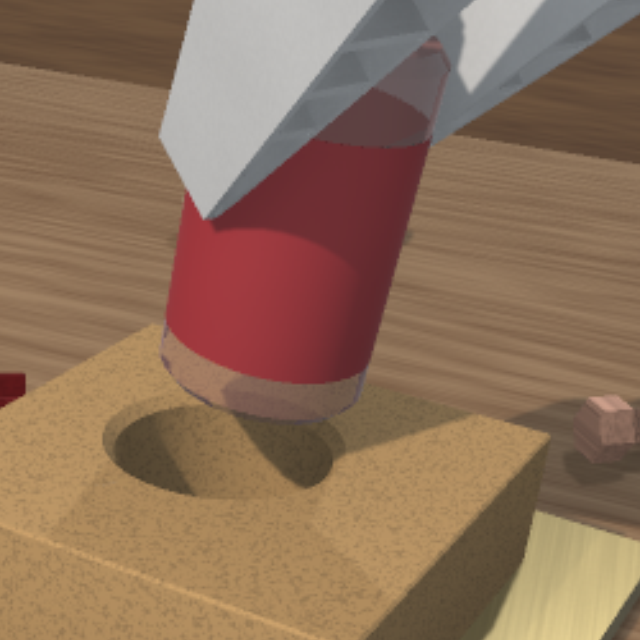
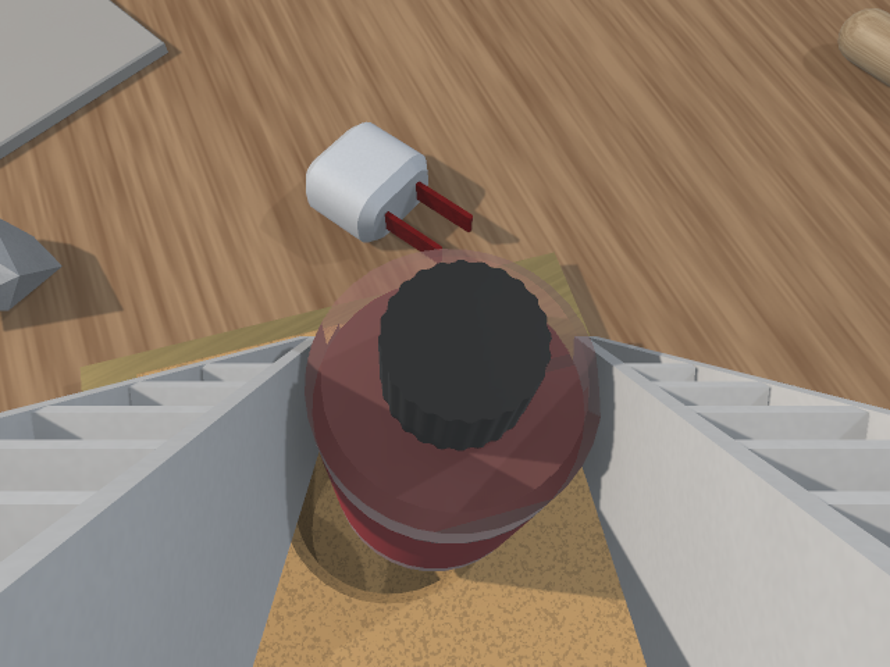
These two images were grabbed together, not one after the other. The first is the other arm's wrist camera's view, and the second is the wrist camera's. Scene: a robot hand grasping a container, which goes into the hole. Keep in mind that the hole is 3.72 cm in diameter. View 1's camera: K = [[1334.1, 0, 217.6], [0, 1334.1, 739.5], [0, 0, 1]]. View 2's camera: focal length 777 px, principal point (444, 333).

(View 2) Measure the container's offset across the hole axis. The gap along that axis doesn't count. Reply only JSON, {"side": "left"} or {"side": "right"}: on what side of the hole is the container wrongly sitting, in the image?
{"side": "right"}
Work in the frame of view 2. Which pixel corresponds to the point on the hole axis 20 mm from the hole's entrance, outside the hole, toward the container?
(384, 453)
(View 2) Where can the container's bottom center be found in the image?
(433, 472)
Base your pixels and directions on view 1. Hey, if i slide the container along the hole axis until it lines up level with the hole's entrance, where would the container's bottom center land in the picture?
(255, 427)
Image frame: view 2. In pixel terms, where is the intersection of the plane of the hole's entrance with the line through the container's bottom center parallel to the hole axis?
(433, 487)
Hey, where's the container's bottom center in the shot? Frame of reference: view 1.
(258, 378)
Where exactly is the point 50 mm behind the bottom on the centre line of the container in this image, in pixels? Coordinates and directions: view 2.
(453, 389)
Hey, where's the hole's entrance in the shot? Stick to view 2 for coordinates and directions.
(391, 489)
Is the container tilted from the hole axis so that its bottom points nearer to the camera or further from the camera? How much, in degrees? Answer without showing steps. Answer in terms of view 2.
further, 8 degrees
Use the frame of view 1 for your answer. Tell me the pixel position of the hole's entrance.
(224, 440)
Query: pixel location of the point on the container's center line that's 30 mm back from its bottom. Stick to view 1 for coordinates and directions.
(298, 199)
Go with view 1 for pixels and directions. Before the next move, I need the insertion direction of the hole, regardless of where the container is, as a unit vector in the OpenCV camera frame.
[-0.05, 0.78, 0.62]
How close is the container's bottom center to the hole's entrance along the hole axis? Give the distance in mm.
8.8 mm
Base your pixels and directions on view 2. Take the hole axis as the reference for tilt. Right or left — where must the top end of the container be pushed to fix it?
It must be pushed to the left.
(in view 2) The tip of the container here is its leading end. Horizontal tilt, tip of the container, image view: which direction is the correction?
Right
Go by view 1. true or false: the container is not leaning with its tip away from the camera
false
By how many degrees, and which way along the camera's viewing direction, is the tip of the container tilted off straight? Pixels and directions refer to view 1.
2° away from the camera
